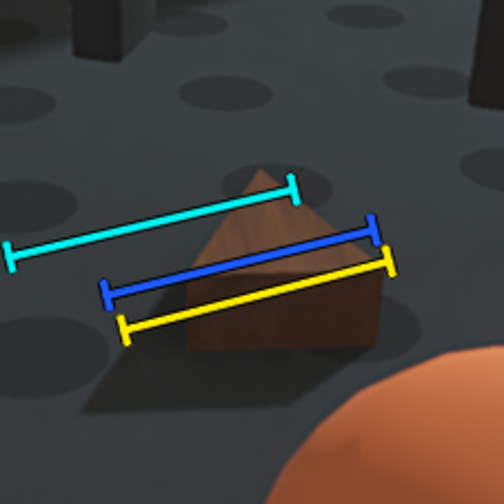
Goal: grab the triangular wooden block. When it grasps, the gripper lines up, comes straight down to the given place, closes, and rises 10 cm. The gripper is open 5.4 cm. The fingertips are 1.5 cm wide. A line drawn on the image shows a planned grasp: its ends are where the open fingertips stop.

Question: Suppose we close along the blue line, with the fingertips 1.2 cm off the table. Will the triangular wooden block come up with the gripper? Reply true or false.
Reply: true
